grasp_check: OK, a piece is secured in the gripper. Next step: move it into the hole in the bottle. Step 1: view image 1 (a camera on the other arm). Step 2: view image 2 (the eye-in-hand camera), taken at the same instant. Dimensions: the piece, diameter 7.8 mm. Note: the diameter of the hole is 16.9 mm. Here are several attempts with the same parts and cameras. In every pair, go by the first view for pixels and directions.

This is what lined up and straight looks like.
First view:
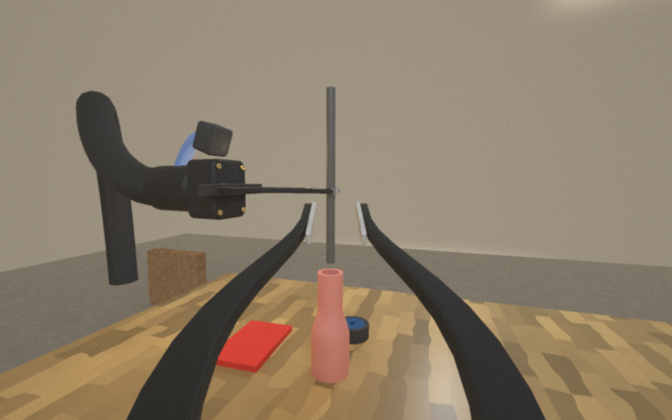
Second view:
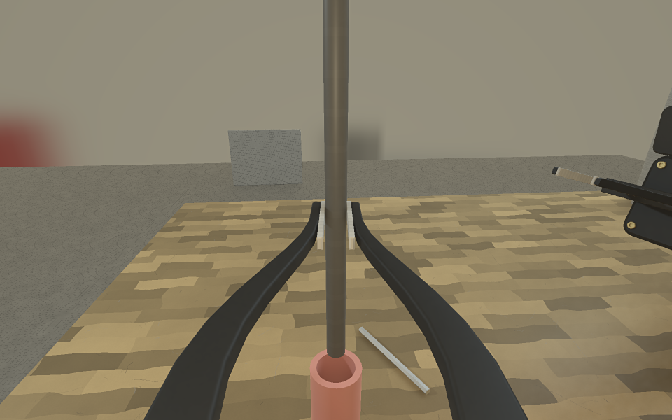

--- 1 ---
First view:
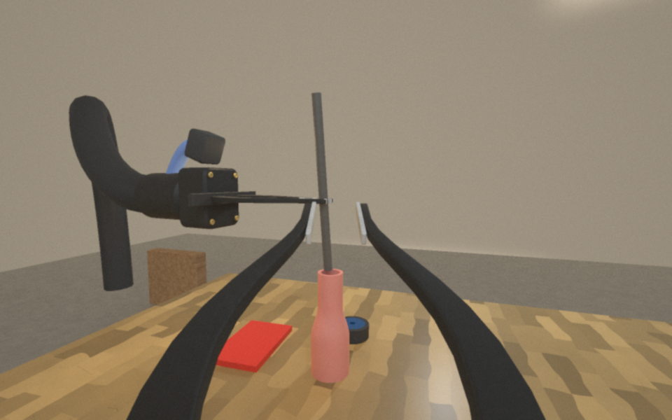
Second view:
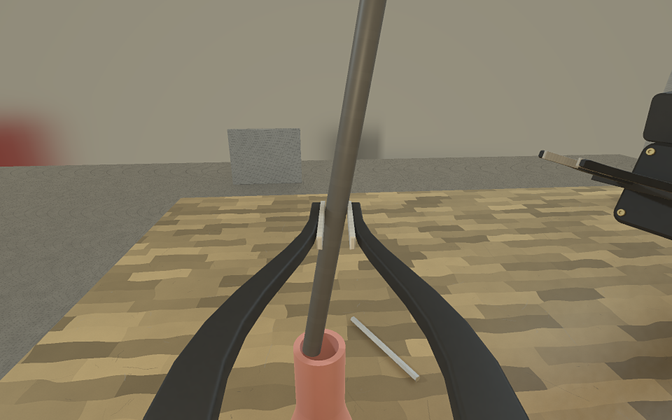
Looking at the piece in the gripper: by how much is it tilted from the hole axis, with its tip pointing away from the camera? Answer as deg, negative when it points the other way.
+9
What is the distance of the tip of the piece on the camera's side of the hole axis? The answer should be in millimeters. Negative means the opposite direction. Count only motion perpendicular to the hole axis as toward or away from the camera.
-4.4
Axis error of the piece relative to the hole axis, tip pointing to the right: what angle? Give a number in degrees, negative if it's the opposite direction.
+4
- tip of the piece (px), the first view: (328, 269)
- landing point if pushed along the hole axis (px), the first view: (328, 270)

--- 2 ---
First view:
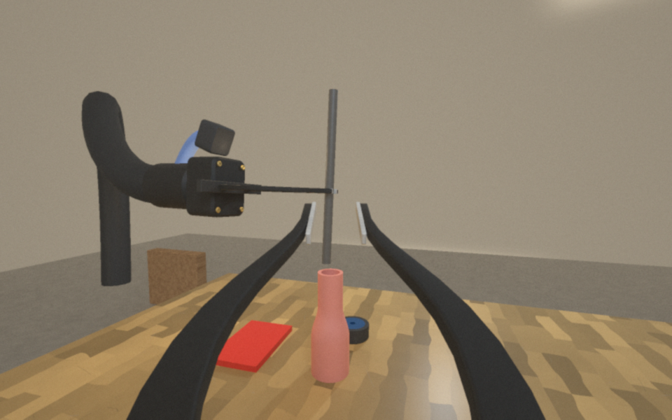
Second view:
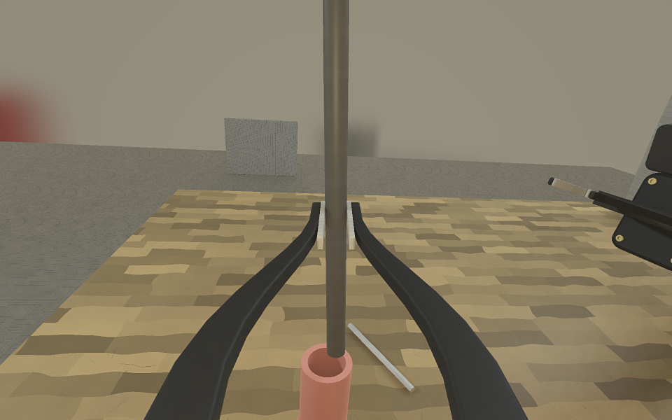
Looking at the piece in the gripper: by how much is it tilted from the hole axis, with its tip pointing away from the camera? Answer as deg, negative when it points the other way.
-3
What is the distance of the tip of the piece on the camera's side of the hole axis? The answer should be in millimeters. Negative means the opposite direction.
+2.1
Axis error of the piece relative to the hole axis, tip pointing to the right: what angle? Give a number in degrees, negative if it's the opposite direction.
-2
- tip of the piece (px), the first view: (326, 263)
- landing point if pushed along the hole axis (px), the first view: (326, 272)
